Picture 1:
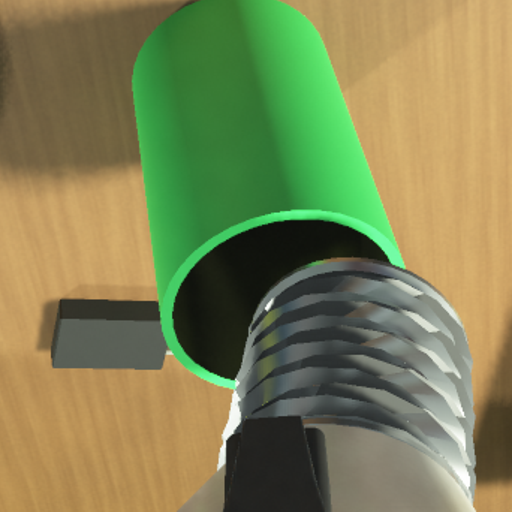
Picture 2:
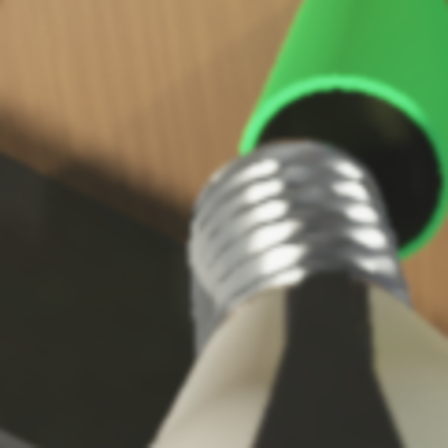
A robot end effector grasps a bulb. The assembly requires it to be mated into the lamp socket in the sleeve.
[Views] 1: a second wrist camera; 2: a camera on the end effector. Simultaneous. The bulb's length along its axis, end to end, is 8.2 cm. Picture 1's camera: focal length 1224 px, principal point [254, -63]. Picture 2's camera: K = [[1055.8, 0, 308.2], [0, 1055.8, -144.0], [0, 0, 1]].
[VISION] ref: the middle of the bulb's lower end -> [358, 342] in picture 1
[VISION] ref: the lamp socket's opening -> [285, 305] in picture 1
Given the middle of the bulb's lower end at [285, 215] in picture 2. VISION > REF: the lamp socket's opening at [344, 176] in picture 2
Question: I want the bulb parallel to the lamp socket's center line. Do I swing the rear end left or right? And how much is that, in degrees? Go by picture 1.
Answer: 15° right

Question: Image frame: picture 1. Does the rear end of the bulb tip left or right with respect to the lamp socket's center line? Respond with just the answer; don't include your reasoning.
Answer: Left

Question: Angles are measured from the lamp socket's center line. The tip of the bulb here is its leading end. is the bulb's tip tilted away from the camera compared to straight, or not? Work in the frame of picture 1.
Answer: yes

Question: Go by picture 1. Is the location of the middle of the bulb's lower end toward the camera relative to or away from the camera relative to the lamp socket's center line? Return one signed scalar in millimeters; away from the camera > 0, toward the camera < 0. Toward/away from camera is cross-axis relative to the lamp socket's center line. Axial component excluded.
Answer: 0

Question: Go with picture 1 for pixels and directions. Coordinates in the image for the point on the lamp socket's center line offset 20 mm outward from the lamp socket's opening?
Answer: [319, 446]

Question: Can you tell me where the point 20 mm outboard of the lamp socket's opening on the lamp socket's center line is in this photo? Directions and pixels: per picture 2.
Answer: [324, 263]

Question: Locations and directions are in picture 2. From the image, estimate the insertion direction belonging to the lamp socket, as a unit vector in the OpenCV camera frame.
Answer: [0.16, -0.24, 0.96]

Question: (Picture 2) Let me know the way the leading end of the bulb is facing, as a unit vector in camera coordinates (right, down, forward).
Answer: [-0.15, -0.36, 0.92]

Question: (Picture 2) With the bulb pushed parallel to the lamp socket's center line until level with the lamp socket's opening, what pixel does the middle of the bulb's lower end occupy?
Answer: [295, 182]

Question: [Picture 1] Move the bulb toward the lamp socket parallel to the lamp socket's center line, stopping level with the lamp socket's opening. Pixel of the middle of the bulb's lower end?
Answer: [342, 288]

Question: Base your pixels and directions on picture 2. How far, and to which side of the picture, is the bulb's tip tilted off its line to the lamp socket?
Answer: 19° to the left
